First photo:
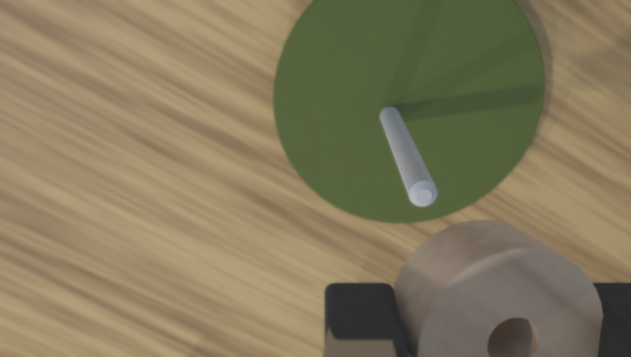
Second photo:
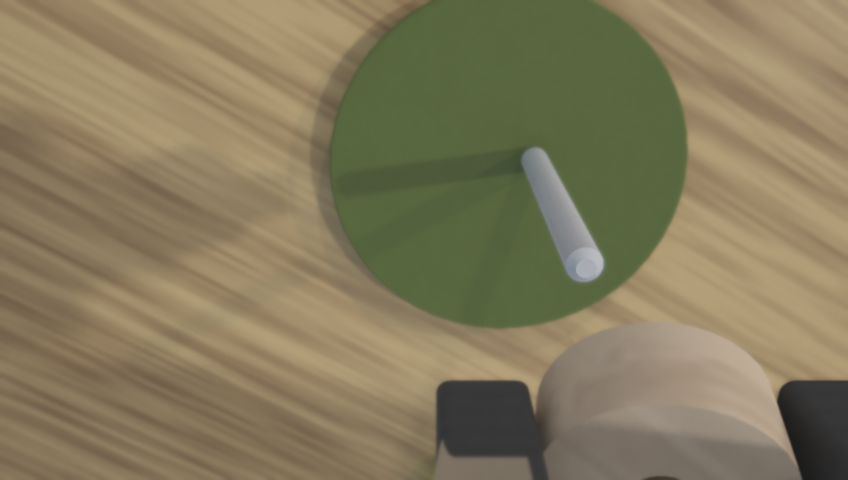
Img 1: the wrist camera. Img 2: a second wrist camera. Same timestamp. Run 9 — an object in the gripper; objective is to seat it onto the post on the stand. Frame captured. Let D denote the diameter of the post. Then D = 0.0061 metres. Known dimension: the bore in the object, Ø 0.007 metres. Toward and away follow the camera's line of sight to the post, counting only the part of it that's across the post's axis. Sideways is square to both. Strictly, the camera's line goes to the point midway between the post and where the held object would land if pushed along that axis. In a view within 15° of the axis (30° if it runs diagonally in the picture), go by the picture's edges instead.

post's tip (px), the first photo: (424, 196)
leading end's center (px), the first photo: (471, 300)
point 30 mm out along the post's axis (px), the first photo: (457, 274)
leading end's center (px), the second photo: (651, 410)
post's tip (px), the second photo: (586, 268)
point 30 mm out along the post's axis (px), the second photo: (636, 373)
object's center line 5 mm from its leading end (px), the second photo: (655, 445)
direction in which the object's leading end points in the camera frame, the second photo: [0.17, -0.52, 0.84]
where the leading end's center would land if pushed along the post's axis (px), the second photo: (584, 269)
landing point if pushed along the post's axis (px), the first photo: (425, 195)
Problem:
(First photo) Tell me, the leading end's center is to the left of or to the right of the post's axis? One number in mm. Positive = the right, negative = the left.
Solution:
+0.3
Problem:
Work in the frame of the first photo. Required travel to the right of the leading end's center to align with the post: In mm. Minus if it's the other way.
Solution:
-0.3
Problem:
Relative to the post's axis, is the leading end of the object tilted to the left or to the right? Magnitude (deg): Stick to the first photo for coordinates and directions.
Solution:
left, 13°
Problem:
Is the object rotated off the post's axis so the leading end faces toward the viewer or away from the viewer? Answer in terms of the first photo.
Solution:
away
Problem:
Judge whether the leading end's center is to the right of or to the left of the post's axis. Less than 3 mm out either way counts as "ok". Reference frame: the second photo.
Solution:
ok
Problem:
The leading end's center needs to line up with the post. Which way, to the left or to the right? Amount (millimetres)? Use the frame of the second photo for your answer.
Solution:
right, 0.3 mm
